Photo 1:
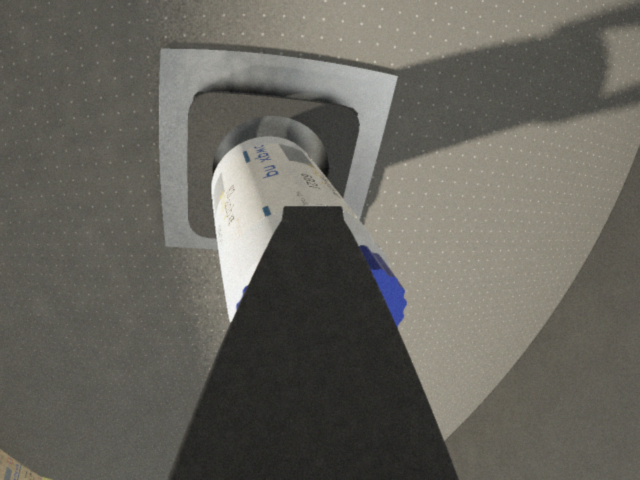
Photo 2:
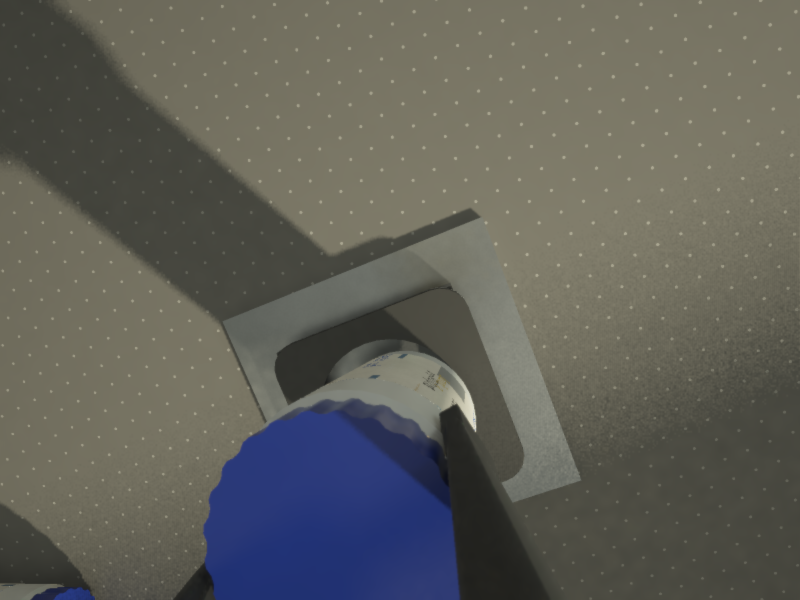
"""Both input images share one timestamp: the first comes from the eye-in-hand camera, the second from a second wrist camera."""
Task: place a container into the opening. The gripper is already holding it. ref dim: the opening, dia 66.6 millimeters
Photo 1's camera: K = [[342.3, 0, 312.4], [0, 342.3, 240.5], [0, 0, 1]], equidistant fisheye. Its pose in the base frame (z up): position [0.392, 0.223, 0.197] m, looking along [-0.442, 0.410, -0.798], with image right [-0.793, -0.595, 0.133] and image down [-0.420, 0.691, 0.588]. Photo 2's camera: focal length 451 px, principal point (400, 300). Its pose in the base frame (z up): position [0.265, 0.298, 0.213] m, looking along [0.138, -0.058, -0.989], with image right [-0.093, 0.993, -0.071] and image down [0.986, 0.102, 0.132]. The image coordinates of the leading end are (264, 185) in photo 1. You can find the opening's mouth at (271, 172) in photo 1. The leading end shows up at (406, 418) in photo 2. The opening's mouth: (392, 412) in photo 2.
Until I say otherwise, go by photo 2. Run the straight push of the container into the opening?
No. Swing the container's rear end 6 degrees to the right and 7 degrees further from the camera, pivoting on its leading end. Shift the container 6.8 mm to the left. Then guide it straight in.
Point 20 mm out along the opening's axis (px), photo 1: (272, 188)
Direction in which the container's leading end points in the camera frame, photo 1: [-0.30, -0.57, 0.77]
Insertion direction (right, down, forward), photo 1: [-0.13, -0.59, 0.80]
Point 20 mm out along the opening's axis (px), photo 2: (388, 430)
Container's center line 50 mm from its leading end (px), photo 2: (385, 455)
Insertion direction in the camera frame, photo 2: [0.07, -0.13, 0.99]
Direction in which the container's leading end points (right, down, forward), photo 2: [0.16, 0.01, 0.99]
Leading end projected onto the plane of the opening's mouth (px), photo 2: (407, 414)
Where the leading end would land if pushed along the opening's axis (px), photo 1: (264, 181)
